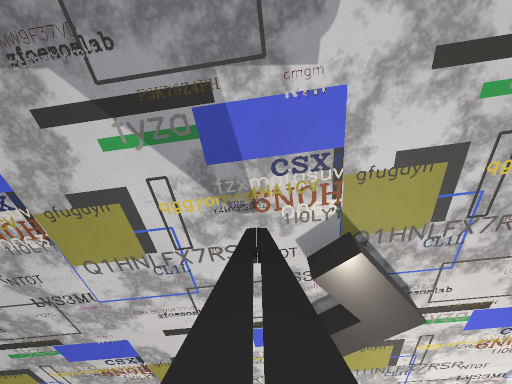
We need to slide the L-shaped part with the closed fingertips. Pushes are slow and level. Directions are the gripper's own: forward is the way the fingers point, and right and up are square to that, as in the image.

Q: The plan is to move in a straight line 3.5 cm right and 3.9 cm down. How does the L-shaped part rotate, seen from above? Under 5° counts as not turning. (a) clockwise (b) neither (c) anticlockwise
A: b

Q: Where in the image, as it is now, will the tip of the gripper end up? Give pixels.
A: (317, 283)
